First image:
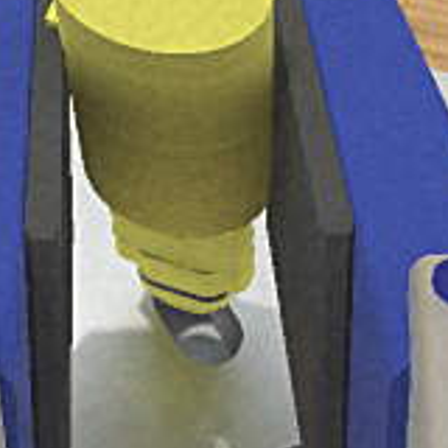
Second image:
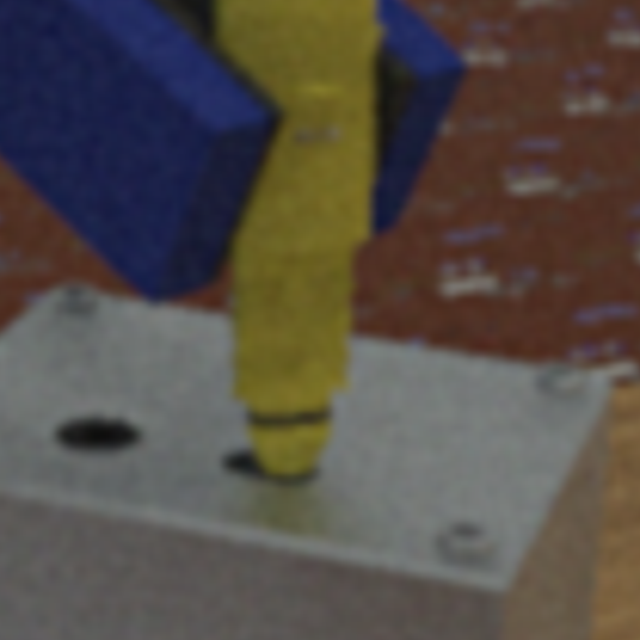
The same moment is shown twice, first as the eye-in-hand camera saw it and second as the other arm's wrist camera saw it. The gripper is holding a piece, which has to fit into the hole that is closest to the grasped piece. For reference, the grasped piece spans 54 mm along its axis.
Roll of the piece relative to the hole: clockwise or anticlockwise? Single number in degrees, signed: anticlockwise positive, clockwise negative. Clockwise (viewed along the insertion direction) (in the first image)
41
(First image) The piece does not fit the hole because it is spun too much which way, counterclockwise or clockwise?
counterclockwise
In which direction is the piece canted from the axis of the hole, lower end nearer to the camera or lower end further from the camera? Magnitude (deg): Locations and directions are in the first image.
5° further
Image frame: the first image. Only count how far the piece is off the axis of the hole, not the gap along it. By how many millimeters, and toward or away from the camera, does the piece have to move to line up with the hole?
2 mm toward the camera.
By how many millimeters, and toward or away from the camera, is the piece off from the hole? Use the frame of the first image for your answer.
2 mm away from the camera.
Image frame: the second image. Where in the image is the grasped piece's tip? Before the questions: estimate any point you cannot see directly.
(289, 468)
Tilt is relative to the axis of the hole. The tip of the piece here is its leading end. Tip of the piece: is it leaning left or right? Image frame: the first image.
Right.
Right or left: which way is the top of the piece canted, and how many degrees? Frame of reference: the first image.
Left, 2 degrees
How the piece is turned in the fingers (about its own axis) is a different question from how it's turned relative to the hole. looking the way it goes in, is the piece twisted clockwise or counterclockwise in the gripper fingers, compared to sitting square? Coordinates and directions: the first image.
clockwise
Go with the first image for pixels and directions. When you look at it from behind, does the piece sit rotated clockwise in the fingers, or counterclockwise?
clockwise
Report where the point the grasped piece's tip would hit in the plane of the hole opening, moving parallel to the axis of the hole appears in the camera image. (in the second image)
(289, 471)
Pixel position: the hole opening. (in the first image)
(197, 315)
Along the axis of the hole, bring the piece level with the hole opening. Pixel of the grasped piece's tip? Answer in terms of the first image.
(188, 296)
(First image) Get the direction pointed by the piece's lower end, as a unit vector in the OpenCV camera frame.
[0.09, 0.63, 0.77]
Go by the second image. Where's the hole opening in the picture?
(270, 466)
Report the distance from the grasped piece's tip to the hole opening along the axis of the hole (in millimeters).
0
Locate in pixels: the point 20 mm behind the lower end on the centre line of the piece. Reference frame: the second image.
(291, 286)
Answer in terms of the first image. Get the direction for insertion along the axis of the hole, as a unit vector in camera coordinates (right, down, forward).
[0.05, 0.70, 0.71]
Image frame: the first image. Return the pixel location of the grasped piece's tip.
(188, 295)
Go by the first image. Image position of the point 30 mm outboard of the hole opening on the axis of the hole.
(199, 138)
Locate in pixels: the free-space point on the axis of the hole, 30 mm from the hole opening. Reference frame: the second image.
(281, 199)
